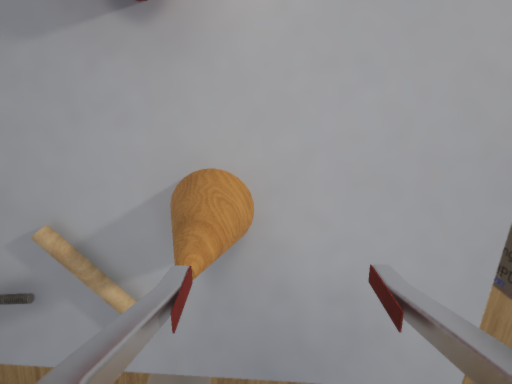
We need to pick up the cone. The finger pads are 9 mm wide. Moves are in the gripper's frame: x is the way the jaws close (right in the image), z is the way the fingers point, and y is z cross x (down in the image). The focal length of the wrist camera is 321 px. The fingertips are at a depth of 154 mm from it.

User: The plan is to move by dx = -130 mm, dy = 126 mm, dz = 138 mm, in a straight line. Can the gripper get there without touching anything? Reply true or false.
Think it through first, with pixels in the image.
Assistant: Path of the gripper's tip: (280, 273) to (140, 314)
Height above the table: 148 mm to 10 mm
Nothing is in the way.
Answer: true

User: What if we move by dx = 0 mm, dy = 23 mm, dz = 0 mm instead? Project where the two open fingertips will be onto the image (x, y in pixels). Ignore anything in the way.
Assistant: (195, 314) and (365, 313)

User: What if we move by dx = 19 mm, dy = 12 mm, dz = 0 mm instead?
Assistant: (231, 295) and (405, 294)

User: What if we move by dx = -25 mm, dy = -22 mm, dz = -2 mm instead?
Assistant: (134, 234) and (319, 232)

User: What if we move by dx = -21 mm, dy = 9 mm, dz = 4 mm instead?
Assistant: (152, 286) and (322, 285)

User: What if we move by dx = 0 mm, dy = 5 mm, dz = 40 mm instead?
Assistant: (205, 246) and (346, 245)

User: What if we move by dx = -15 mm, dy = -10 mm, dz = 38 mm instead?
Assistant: (178, 226) and (322, 224)

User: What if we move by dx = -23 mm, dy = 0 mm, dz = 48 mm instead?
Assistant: (170, 234) and (306, 233)

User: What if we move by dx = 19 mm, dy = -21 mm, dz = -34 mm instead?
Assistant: (220, 271) and (458, 270)
